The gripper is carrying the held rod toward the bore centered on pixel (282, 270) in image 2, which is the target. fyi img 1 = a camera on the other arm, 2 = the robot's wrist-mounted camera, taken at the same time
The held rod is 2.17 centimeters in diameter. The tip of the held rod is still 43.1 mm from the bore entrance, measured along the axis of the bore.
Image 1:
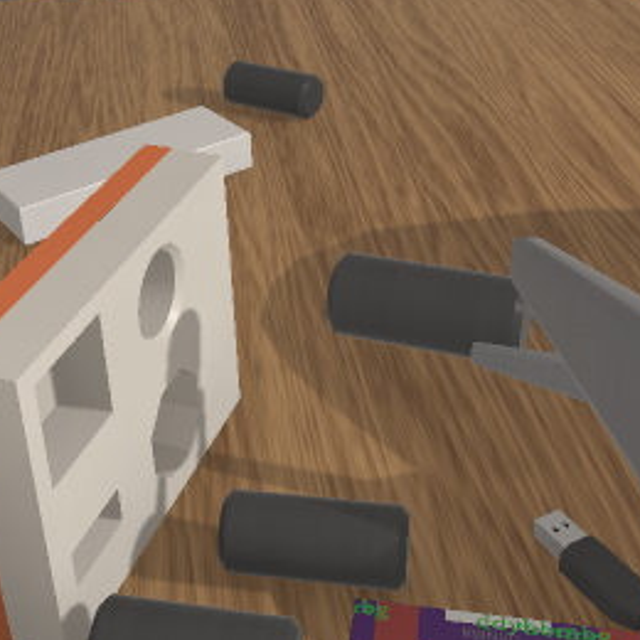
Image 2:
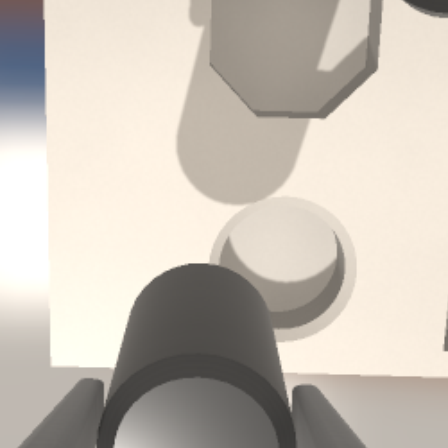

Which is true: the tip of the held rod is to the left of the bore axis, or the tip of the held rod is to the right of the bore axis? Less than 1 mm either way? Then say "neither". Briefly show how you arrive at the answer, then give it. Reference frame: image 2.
Tip at [199, 331], bore at [282, 270]
Gap along the axis ≈ 43.1 mm
Pushed straight in, it lands at [201, 268]
Its miss has a component of 81.0 px left
Scale that way ≈ 5.29 px/mm
Offset = 81.0 / 5.29 = 15.3 mm
Answer: Left
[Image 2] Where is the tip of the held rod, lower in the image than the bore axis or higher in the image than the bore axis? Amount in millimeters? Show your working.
Tip at [199, 331], bore at [282, 270]
Gap along the axis ≈ 43.1 mm
Pushed straight in, it lands at [201, 268]
Its miss has a component of 2.7 px toward the top of the picture
Scale that way ≈ 5.18 px/mm
Offset = 2.7 / 5.18 = 0.5 mm
Answer: 0.5 mm higher
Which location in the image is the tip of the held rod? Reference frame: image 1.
[336, 291]
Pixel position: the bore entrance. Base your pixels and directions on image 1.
[162, 295]
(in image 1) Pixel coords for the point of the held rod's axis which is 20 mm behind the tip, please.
[412, 304]
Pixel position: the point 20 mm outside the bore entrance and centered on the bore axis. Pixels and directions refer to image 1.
[232, 307]
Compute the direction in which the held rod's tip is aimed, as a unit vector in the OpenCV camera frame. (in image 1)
[-0.91, -0.14, 0.40]
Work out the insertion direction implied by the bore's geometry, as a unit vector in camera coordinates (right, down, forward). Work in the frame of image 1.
[-0.91, -0.14, 0.40]
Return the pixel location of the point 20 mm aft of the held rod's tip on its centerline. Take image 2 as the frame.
[198, 373]
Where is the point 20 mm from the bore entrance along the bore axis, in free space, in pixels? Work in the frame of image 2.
[290, 296]
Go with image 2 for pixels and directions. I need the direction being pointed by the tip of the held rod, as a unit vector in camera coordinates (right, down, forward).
[0.01, -0.32, 0.95]
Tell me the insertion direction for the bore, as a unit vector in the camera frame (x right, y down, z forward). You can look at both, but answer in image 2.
[0.01, -0.32, 0.95]
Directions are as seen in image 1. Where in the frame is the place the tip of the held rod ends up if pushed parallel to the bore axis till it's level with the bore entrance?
[186, 266]
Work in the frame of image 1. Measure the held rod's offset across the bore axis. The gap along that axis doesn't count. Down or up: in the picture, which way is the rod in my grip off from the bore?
up
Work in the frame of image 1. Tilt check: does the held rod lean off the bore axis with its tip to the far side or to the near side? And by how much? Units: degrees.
0°
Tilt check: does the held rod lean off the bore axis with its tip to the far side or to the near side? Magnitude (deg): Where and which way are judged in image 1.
0°
